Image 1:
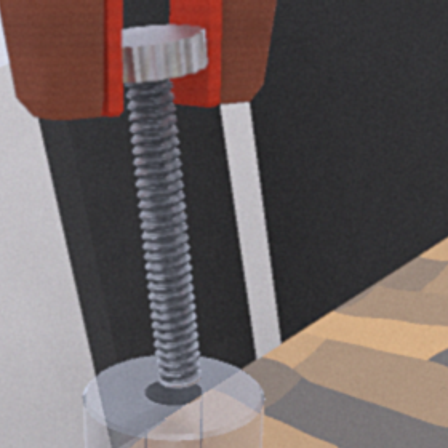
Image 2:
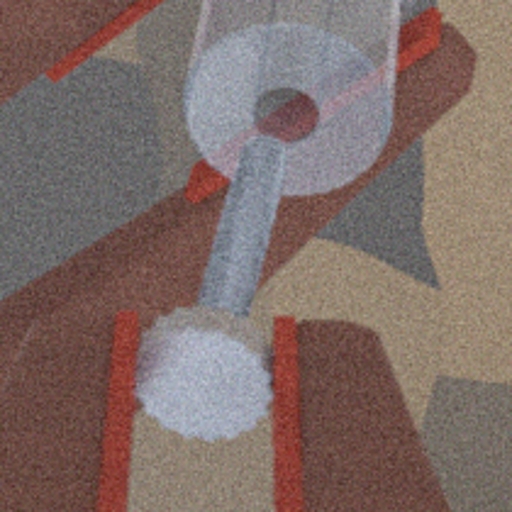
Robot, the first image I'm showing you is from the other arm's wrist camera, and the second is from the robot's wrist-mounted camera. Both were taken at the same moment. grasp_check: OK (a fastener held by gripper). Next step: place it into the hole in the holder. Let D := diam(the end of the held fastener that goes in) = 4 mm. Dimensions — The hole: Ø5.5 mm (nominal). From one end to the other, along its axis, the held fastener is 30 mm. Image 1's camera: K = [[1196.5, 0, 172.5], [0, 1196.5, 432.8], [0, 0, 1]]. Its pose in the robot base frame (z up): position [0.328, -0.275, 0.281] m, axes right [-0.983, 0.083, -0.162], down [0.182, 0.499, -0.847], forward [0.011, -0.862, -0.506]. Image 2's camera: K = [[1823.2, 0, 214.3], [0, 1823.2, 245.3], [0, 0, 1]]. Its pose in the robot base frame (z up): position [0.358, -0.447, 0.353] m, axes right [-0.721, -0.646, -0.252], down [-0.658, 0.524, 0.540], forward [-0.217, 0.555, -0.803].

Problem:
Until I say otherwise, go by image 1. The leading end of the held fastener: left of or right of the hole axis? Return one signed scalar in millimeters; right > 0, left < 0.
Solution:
+1
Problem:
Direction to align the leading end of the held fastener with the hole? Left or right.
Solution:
Left
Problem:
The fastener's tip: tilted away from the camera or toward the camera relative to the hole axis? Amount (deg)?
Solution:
Toward, 1.8°
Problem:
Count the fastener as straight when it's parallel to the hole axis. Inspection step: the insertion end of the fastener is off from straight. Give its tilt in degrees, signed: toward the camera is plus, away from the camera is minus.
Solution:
1.8°
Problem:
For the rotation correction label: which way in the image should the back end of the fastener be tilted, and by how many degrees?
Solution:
Right, 5.8°
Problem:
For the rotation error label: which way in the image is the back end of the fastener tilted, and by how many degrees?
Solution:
Left, 5.8°
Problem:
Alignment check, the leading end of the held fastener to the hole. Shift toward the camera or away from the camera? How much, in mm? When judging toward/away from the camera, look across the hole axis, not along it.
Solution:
Away, 3 mm
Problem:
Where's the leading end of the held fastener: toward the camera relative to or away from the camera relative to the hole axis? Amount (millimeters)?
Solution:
Toward, 3 mm
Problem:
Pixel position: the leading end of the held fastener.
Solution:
(180,379)
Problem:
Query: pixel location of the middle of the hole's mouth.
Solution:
(173,392)
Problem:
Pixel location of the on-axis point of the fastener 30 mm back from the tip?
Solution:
(144,38)
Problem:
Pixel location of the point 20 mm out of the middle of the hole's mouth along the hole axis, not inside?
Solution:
(174,184)
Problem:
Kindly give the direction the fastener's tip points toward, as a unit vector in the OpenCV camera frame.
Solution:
[0.10, 0.88, 0.46]
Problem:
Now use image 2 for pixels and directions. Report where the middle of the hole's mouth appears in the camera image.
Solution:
(285,115)
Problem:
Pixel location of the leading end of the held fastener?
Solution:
(265,154)
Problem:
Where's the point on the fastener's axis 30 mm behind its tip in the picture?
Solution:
(202,383)
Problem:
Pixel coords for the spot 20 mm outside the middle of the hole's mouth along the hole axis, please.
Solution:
(261,274)
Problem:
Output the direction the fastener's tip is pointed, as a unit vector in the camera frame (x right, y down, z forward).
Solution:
[0.16, -0.55, 0.82]
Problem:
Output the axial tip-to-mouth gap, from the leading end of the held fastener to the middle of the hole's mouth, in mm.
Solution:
3 mm
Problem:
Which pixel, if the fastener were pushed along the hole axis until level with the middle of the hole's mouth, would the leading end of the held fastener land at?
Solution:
(268,135)
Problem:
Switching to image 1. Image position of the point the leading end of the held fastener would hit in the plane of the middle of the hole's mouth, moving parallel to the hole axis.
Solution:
(180,404)
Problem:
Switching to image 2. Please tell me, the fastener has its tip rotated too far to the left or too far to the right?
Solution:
Too far to the right.
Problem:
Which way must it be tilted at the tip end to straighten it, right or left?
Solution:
left
